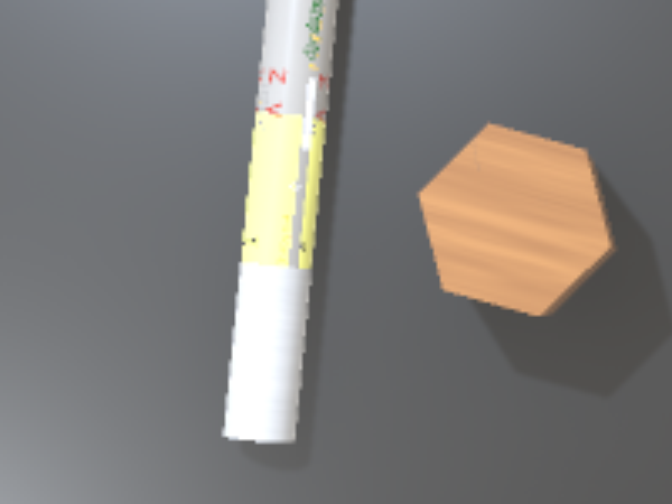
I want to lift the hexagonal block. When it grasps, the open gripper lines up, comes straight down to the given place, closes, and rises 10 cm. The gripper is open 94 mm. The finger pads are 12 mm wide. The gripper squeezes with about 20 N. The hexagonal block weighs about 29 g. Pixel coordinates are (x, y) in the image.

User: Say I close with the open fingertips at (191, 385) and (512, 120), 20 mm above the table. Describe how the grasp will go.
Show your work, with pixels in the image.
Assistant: Way in: clear.
The fingers overlap it by 20 mm from their tips.
They only catch its edge, so the first finger pushes it aside.
Answer: A finger catches its edge, and pushes it aside.
